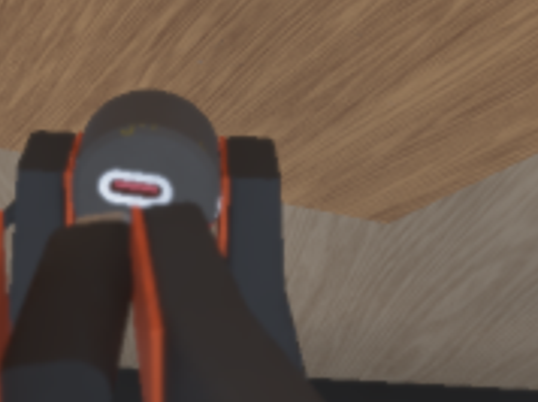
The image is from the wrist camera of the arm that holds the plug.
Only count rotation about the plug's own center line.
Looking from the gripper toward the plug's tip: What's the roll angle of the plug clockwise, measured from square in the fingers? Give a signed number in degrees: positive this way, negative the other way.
-13
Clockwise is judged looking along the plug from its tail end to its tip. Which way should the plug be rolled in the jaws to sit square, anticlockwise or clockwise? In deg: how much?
clockwise, 13°
